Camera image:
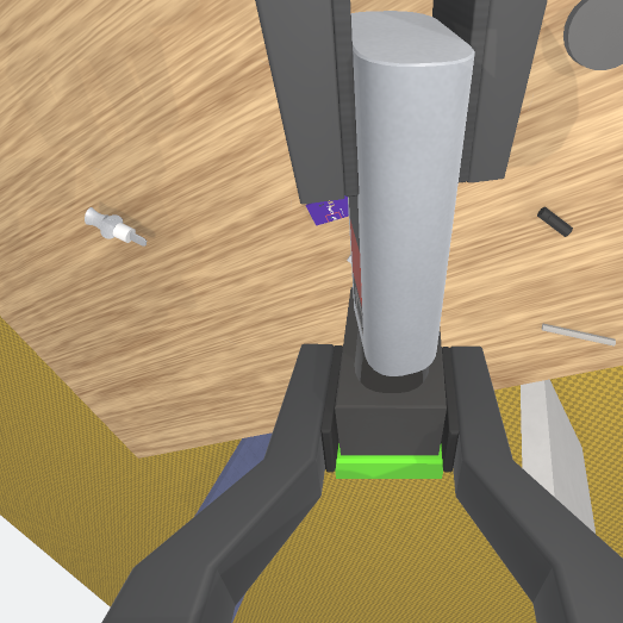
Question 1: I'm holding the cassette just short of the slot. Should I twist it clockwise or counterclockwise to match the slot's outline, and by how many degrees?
Clockwise, 15 degrees.
